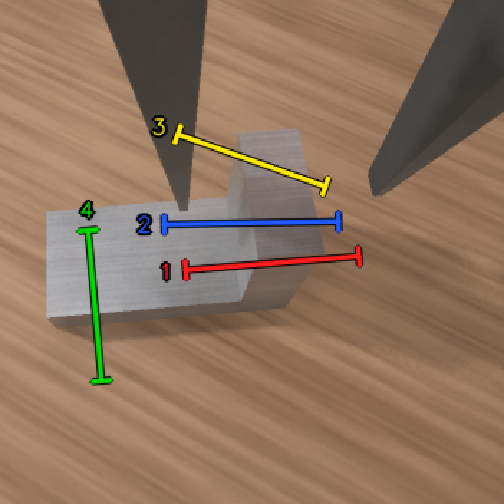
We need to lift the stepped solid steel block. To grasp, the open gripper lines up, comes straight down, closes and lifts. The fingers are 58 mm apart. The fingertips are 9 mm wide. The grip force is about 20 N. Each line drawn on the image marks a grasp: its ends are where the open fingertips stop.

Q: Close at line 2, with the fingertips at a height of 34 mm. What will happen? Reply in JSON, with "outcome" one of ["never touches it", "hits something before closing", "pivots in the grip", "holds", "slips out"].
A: {"outcome": "holds"}
